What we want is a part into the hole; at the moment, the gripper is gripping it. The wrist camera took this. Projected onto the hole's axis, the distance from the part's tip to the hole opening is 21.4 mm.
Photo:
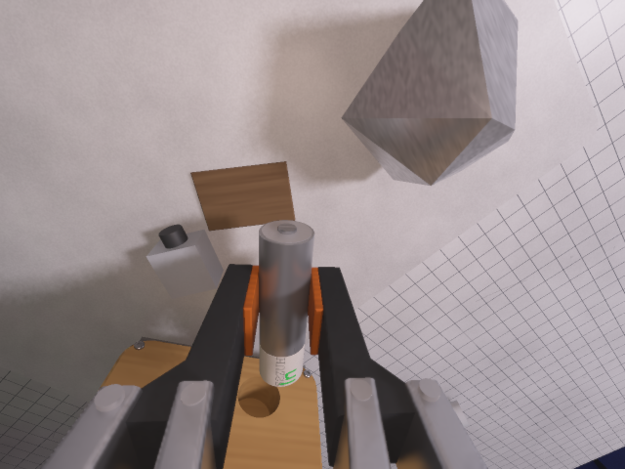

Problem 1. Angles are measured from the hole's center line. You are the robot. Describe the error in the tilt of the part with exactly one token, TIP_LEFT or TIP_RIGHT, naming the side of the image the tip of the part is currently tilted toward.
TIP_RIGHT
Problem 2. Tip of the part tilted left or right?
Right
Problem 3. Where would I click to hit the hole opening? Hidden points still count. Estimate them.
(259, 395)
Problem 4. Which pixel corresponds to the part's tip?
(281, 367)
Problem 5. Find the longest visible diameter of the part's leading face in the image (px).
43 px
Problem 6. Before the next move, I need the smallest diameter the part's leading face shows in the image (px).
36 px
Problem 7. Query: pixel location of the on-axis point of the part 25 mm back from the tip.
(283, 323)
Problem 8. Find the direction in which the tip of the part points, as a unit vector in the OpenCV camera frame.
[-0.09, 0.89, 0.44]
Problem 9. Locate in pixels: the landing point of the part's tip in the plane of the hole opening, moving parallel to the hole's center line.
(267, 398)
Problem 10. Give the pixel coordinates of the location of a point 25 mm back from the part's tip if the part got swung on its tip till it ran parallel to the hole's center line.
(299, 326)
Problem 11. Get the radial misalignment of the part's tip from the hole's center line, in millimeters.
3.8 mm
